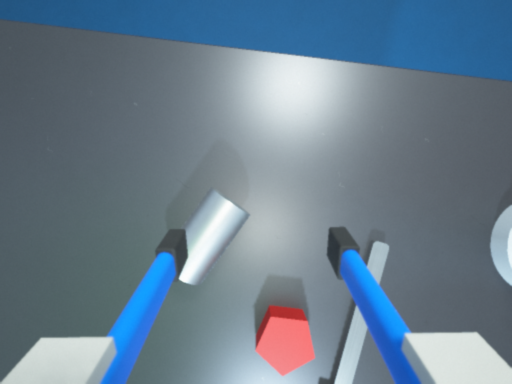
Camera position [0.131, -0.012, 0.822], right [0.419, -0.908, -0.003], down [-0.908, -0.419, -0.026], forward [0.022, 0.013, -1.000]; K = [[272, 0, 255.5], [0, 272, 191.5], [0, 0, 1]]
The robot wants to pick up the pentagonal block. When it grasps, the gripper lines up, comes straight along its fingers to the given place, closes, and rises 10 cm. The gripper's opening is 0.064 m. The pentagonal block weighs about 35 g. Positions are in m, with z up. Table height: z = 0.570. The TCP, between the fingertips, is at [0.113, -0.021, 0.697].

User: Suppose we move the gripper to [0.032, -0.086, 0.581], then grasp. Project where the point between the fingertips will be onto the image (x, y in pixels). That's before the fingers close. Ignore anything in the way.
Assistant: [286, 336]

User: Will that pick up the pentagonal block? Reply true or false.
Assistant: true

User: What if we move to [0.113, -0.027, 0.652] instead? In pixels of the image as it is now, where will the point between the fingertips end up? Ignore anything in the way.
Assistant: [266, 235]

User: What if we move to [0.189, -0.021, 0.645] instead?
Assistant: [306, 123]

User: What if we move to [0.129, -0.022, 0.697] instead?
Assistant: [274, 211]

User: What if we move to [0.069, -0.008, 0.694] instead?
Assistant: [194, 315]
